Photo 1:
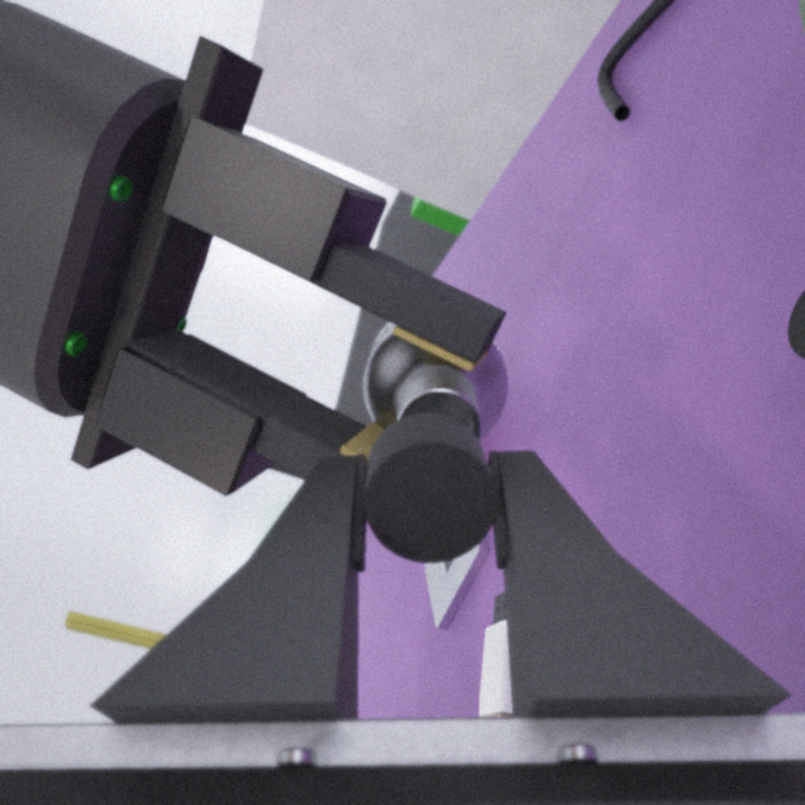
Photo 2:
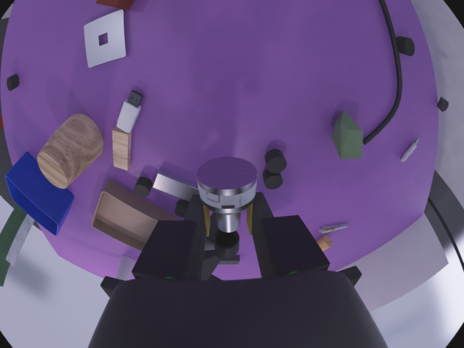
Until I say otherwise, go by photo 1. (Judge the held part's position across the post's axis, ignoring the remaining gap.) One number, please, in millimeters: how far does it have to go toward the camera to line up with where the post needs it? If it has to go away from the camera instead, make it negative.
+1.5 mm

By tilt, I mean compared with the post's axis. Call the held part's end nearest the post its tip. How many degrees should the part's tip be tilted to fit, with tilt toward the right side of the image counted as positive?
2°

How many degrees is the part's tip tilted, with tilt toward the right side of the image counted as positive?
-2°

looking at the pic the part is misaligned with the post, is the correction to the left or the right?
to the right

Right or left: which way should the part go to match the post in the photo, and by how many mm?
Right, 2.7 mm
